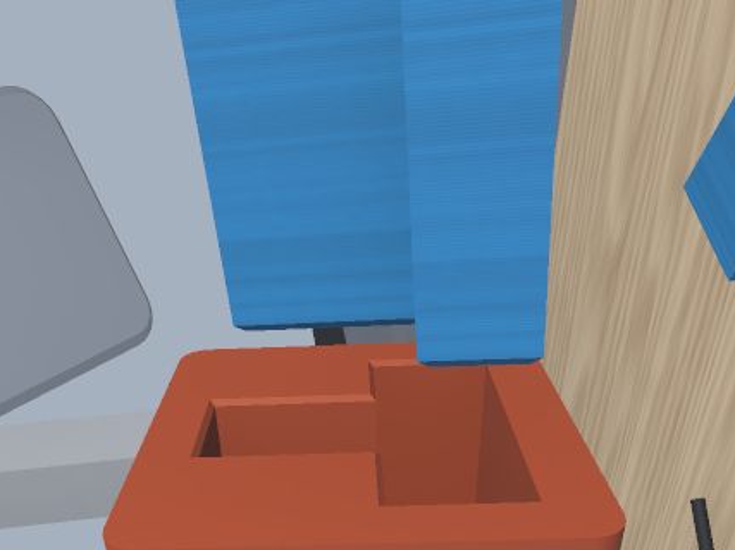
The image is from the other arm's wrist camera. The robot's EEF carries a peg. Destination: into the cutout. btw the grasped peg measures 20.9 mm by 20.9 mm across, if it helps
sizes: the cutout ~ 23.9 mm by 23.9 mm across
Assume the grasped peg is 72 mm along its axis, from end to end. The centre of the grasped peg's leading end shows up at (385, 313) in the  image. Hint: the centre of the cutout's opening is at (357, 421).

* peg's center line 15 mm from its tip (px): (369, 76)
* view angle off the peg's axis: 71°
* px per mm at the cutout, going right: 12.7
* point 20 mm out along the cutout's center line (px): (350, 141)
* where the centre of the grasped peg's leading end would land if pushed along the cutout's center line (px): (385, 421)
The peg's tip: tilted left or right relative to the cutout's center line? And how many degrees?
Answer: right, 4°
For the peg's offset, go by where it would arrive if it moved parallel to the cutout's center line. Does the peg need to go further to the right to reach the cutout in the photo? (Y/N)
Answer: N
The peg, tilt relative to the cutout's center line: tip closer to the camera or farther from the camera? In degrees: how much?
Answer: farther, 1°
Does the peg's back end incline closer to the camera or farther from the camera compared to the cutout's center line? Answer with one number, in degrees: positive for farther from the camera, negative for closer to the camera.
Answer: -1
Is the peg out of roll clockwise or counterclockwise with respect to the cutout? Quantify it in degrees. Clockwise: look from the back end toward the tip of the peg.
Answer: clockwise, 9°
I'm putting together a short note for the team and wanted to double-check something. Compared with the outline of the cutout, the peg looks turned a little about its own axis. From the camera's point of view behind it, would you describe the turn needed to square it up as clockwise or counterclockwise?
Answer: Counterclockwise
